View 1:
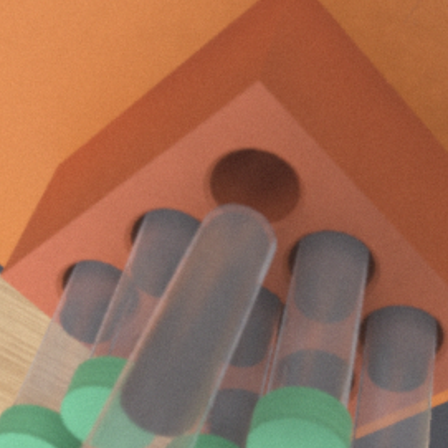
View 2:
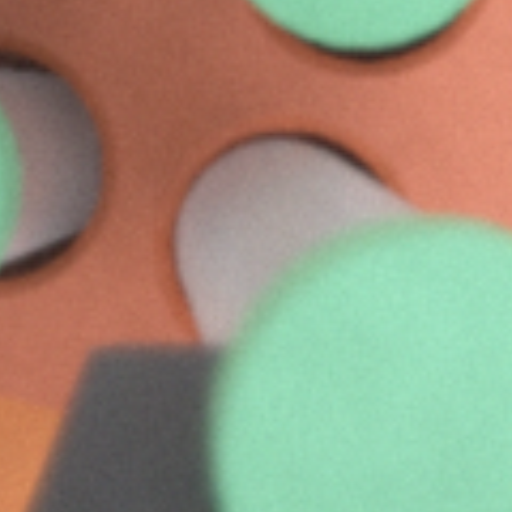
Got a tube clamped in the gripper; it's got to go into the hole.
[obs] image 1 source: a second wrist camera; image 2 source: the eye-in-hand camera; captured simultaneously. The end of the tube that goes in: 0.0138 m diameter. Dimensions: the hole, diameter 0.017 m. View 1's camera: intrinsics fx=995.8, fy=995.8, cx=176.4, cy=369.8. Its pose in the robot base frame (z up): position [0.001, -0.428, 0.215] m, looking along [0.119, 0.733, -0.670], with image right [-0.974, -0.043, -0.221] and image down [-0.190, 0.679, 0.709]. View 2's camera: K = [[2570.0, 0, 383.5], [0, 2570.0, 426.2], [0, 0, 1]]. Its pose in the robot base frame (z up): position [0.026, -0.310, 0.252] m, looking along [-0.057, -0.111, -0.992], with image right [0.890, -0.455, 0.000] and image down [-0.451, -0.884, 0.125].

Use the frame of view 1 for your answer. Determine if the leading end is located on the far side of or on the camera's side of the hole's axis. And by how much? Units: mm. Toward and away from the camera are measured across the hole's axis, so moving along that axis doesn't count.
Far side, 1.0 mm
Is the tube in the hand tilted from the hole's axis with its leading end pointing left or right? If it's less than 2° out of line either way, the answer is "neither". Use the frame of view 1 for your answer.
Right
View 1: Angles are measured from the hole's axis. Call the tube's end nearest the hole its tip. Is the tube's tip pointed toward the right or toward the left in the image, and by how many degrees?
Toward the right, 5°
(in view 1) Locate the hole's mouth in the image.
[253, 191]
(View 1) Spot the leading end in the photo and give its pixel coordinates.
[239, 235]
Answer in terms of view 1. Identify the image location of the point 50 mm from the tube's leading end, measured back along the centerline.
[149, 424]
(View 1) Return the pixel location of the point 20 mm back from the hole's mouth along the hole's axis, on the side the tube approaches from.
[233, 260]
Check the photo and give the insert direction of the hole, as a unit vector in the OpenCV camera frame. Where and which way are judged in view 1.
[0.22, -0.71, 0.67]
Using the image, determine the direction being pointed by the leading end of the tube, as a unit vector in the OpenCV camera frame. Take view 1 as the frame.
[0.30, -0.63, 0.72]
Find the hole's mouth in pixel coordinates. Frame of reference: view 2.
[285, 247]
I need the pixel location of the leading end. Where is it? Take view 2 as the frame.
[277, 242]
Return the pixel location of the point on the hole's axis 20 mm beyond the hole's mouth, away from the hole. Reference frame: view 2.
[273, 264]
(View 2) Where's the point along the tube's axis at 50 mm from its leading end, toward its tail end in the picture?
[354, 339]
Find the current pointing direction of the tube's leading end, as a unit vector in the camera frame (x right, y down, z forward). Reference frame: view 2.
[-0.11, -0.16, 0.98]
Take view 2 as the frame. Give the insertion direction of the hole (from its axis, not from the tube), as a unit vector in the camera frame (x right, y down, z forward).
[0.00, -0.12, 0.99]
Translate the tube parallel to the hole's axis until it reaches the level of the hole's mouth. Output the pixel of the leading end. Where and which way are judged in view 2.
[284, 233]
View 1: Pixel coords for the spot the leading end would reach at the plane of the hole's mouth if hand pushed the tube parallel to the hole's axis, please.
[251, 195]
